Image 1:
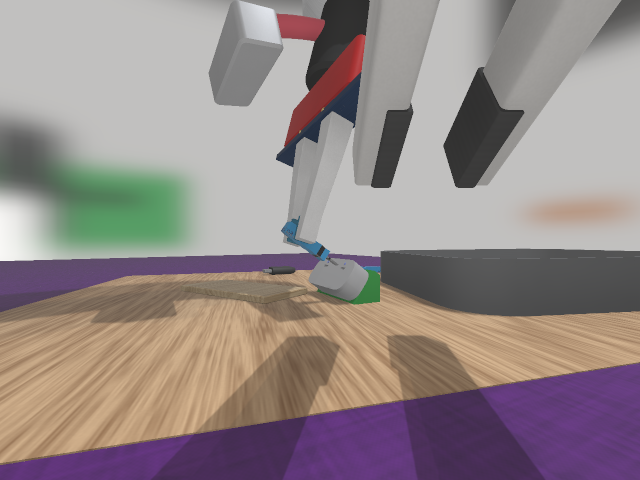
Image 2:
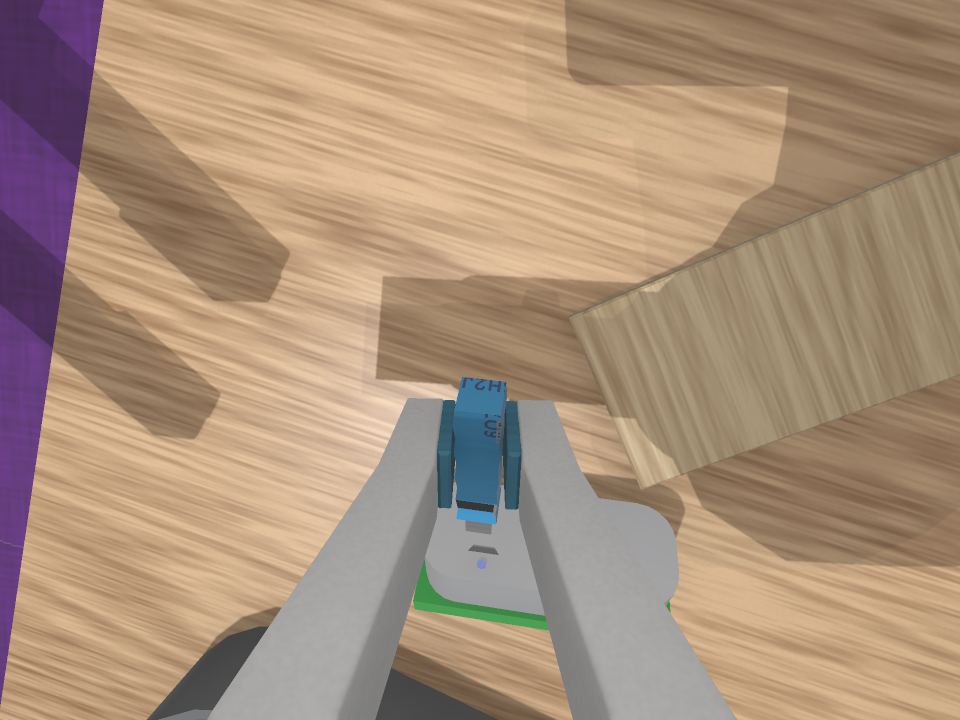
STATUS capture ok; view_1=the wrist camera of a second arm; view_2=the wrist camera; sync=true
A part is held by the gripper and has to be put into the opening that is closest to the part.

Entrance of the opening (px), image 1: (342, 268)
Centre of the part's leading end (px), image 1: (336, 264)
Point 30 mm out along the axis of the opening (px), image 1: (311, 243)
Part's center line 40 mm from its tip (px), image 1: (292, 231)
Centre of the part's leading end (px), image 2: (478, 530)
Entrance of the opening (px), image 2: (483, 549)
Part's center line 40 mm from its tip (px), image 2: (480, 416)
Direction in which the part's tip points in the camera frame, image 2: [-0.01, 0.70, 0.71]
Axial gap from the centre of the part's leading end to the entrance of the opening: 6 mm
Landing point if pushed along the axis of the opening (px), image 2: (478, 543)
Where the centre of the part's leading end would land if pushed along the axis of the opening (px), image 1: (342, 269)
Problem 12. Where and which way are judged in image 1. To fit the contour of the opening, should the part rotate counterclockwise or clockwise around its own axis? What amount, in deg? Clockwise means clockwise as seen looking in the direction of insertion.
0°
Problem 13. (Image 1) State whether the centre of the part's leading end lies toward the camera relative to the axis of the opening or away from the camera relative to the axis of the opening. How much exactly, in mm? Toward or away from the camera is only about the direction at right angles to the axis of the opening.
Toward, 2 mm
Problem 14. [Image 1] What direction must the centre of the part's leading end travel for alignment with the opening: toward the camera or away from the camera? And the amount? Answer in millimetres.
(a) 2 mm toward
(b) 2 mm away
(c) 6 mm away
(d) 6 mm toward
b
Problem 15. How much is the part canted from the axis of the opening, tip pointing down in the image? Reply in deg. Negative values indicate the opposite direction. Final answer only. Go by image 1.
-1
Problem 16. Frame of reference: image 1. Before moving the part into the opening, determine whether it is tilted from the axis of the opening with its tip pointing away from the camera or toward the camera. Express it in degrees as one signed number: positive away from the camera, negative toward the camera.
1
